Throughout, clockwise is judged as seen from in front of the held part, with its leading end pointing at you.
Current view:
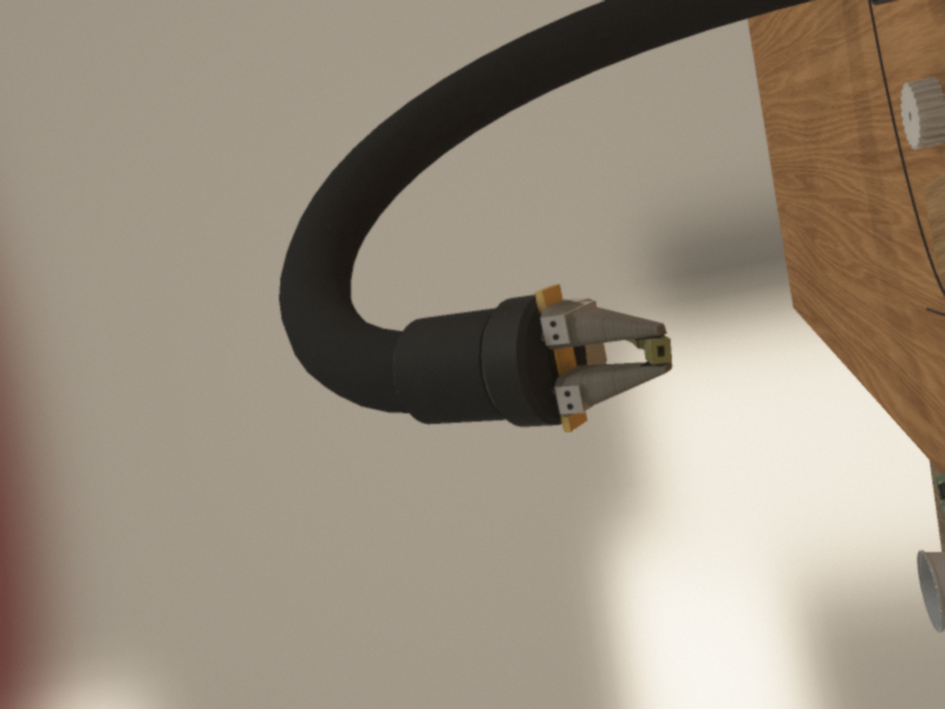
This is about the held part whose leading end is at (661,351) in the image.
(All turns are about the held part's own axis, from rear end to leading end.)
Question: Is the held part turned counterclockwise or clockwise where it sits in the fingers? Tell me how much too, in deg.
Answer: 6 degrees clockwise
